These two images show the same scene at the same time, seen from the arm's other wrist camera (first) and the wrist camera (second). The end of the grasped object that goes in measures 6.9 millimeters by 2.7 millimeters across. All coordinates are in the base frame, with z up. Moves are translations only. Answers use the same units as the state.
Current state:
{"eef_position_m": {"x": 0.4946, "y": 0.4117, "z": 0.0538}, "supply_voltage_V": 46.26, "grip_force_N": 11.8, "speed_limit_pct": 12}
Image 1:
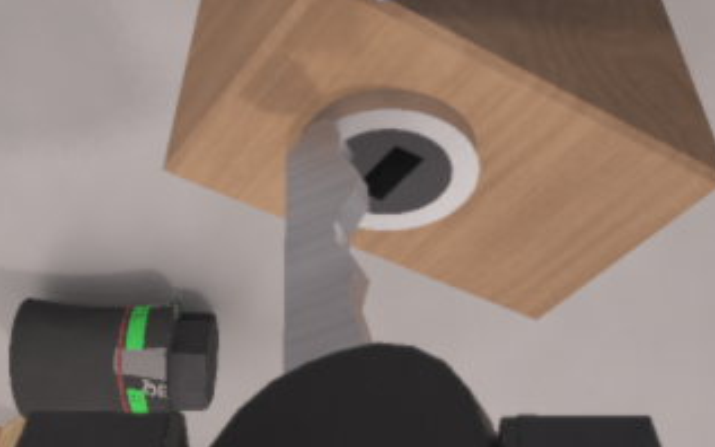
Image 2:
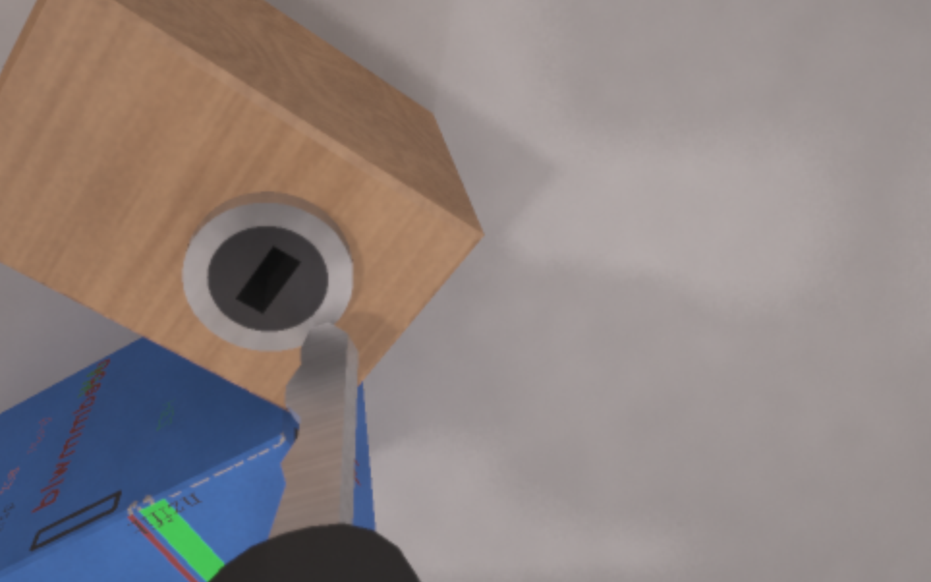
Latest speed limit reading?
12%
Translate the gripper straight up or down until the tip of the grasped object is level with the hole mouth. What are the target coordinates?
{"x": 0.4946, "y": 0.4117, "z": 0.0534}
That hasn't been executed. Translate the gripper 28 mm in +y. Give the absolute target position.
{"x": 0.4946, "y": 0.4397, "z": 0.0538}
